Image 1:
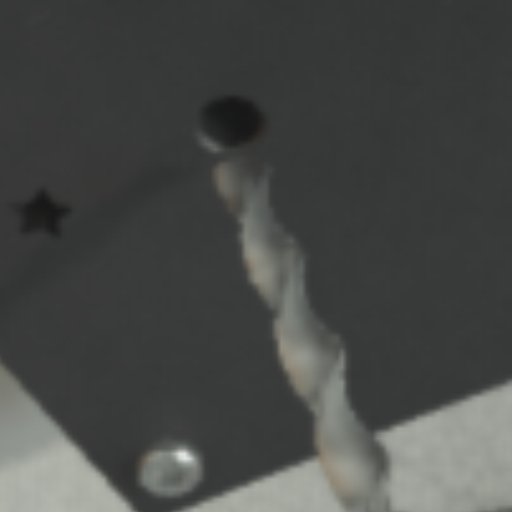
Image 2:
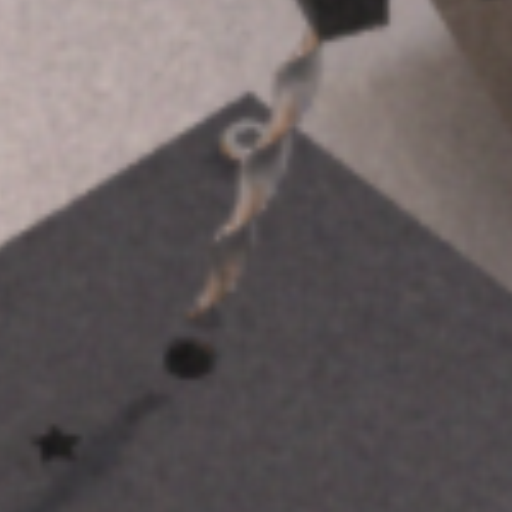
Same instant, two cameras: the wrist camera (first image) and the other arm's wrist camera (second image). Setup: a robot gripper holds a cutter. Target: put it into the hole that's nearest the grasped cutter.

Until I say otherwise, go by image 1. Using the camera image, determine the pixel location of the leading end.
[240, 168]
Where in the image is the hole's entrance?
[230, 125]
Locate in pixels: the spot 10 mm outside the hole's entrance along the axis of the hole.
[228, 214]
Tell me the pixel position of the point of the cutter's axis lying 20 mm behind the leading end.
[315, 360]
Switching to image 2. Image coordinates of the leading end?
[201, 322]
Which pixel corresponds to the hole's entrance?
[188, 358]
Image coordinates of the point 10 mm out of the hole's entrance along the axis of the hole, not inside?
[197, 276]
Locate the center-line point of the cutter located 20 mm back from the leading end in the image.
[271, 145]
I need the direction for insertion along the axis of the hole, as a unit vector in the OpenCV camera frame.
[-0.02, 0.65, 0.76]
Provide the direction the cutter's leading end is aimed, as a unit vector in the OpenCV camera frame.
[-0.23, 0.68, 0.69]
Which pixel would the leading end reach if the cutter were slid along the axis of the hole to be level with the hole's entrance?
[197, 359]
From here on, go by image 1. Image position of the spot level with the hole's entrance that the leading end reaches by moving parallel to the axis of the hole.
[240, 128]
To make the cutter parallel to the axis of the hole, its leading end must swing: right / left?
Right
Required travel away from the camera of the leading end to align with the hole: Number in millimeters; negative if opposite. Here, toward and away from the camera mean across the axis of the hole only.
-0.3
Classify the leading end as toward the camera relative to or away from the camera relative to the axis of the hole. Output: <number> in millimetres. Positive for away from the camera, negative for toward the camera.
0.3
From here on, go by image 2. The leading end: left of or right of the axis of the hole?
Right
